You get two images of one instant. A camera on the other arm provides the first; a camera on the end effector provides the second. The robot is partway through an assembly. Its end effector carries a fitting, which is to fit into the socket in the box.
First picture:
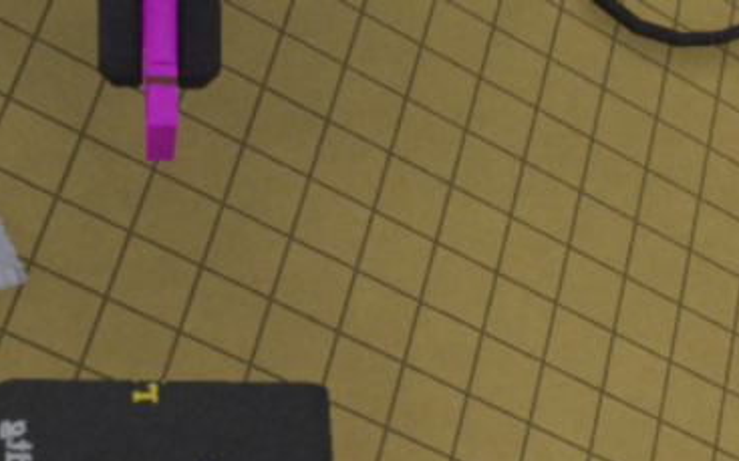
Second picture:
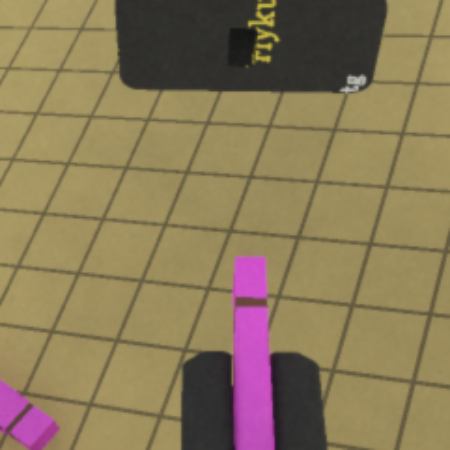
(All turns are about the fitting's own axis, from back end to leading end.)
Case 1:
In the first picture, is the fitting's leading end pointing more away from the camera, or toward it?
toward
